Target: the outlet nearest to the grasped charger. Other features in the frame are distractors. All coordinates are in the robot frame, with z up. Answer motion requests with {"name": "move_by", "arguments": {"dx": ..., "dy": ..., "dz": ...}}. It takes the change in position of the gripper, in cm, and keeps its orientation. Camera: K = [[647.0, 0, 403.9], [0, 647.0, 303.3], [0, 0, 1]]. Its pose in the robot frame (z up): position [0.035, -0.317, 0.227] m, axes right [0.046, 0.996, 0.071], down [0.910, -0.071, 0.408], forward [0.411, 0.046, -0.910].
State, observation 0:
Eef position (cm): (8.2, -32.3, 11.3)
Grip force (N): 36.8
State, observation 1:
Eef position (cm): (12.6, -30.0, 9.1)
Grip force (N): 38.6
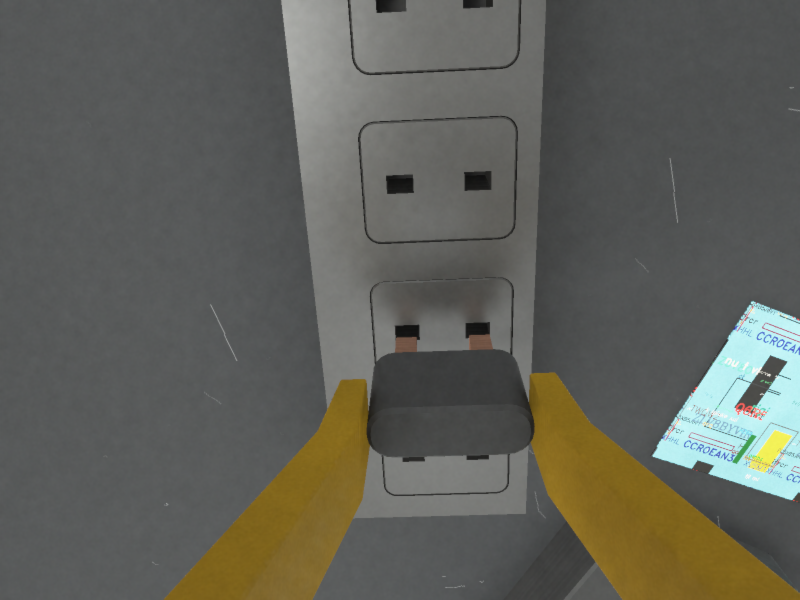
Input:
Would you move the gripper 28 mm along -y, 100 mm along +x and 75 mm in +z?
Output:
{"name": "move_by", "arguments": {"dx": 10.0, "dy": -2.8, "dz": 7.5}}
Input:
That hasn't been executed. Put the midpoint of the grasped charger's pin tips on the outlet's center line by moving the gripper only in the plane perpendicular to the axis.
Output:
{"name": "move_by", "arguments": {"dx": 0.0, "dy": 0.0, "dz": 0.0}}
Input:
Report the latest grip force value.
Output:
38.6 N
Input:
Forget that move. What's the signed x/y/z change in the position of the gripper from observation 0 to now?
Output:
(4.4, 2.3, -2.2)
